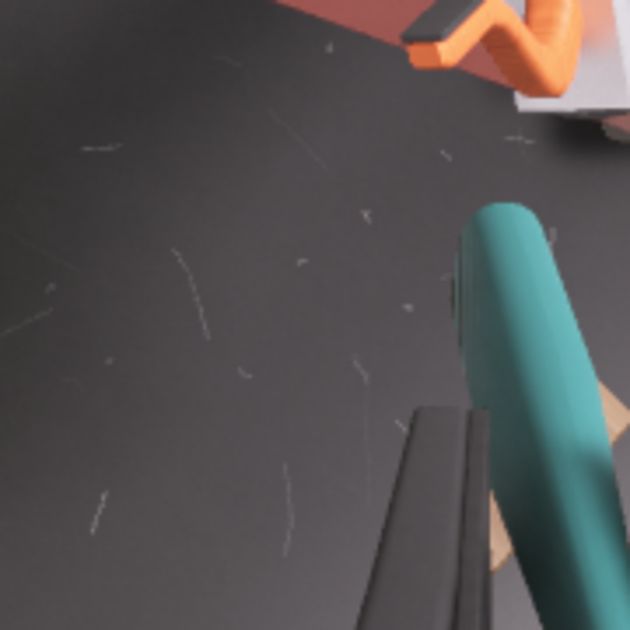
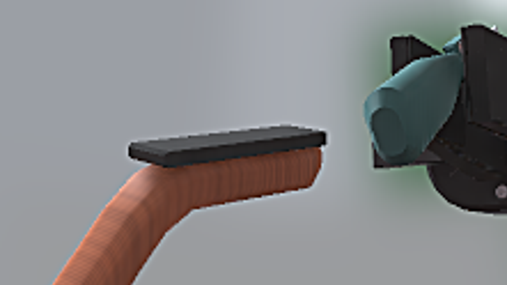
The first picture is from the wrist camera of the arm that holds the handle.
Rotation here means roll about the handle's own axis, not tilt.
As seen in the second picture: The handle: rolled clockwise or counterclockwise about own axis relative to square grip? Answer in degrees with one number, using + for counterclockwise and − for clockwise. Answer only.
+10.1
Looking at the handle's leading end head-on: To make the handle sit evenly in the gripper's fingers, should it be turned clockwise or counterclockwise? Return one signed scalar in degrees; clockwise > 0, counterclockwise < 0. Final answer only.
+10.1
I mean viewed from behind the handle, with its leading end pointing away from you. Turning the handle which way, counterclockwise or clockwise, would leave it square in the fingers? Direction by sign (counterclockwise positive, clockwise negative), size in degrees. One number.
+10.1
